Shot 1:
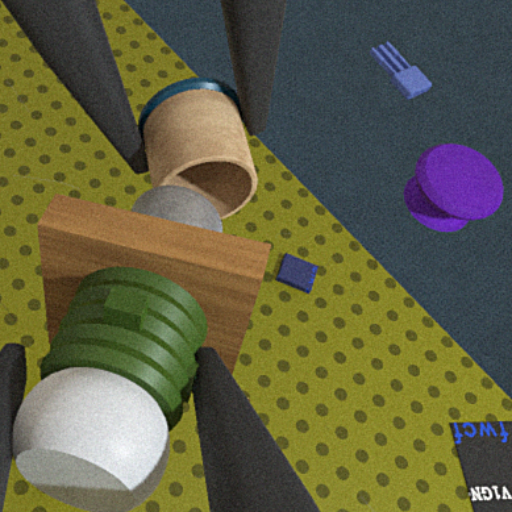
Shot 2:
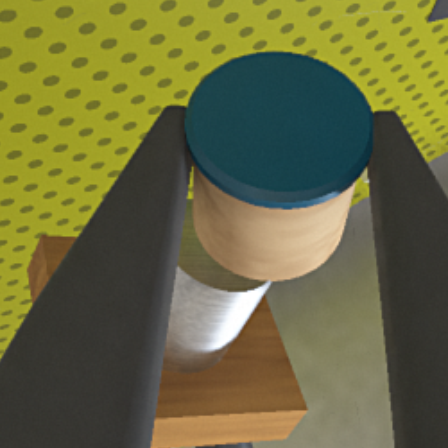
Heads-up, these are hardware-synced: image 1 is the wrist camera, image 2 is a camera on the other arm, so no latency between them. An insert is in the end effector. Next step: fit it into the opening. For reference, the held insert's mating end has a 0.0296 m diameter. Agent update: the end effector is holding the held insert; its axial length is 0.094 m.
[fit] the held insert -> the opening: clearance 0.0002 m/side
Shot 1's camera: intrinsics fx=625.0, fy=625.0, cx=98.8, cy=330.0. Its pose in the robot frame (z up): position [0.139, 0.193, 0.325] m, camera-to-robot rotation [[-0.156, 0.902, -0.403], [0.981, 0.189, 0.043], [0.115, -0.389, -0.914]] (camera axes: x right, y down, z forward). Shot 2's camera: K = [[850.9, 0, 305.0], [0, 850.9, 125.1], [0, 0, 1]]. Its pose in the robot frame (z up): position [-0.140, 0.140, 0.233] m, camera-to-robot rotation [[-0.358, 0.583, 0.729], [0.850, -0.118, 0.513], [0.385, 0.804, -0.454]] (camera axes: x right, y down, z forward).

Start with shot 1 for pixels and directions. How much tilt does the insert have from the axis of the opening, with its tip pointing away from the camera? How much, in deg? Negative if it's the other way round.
16
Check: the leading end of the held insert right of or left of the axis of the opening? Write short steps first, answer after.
Tip at x=177, y=221, opening at x=206, y=193
Gap along the axis ≈ 9.6 mm
Pushed straight in, it lands at x=172, y=197
Its miss has a component of 33.7 px left
Scale that way ≈ 3.13 px/mm
Offset = 33.7 / 3.13 = 10.8 mm
Final answer: left
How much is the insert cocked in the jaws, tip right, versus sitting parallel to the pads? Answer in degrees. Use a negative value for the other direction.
18
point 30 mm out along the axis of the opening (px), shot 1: x=223, y=270
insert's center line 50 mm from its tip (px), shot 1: x=130, y=340
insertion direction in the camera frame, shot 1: [-0.10, -0.88, 0.47]
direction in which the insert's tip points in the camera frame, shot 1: [0.33, -0.75, 0.57]
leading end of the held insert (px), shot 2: x=218, y=243
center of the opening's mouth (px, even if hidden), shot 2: x=269, y=213
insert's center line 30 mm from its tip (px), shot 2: x=170, y=325
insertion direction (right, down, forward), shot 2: [0.10, -0.61, -0.78]
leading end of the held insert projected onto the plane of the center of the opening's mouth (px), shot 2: x=219, y=221
